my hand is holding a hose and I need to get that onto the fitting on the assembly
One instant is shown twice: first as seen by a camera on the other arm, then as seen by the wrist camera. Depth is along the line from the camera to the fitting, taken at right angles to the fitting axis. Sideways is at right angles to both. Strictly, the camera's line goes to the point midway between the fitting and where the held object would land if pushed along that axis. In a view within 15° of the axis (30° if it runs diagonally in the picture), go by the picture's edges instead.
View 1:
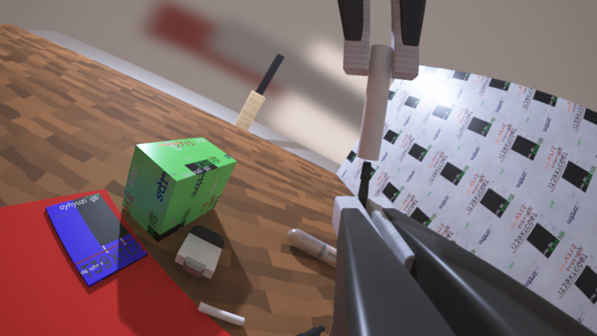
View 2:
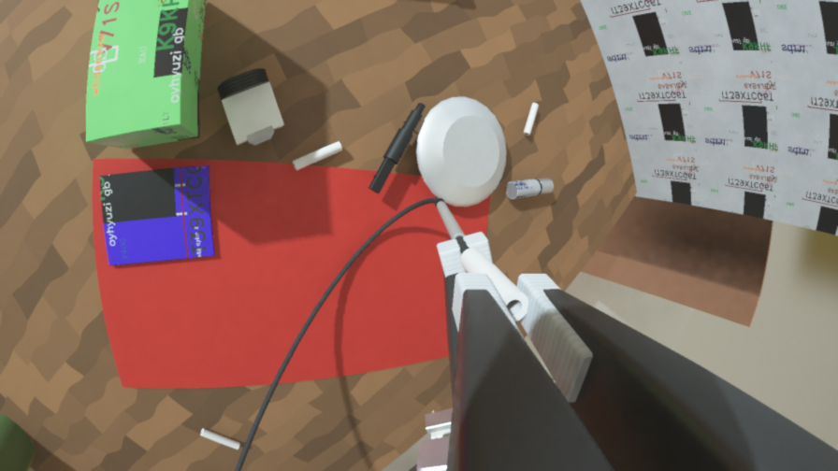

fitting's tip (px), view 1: [367, 162]
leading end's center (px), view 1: [367, 158]
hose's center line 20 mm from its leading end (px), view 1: [375, 107]
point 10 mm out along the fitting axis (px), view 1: [370, 136]
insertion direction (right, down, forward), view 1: [-0.05, 0.97, 0.23]
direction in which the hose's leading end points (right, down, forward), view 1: [-0.13, 0.97, 0.20]
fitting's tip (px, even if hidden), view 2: [470, 261]
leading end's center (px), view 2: [471, 258]
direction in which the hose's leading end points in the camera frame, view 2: [-0.11, -0.23, 0.97]
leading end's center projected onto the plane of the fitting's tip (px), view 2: [470, 257]
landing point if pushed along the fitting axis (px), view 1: [367, 161]
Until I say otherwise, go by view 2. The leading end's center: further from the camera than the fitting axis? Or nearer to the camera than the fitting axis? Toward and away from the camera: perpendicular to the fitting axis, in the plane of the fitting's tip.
nearer
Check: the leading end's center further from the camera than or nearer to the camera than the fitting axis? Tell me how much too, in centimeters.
nearer, 0.1 cm
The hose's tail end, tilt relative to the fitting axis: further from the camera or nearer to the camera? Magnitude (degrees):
nearer, 1°
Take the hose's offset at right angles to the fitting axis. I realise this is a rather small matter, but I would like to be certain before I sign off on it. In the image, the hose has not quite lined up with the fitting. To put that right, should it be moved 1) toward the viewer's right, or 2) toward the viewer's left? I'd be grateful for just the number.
2
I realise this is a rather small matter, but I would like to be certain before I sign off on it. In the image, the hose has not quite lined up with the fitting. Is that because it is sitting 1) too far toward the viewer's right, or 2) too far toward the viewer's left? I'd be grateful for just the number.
1
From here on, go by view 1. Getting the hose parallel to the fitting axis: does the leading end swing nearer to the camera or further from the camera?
further
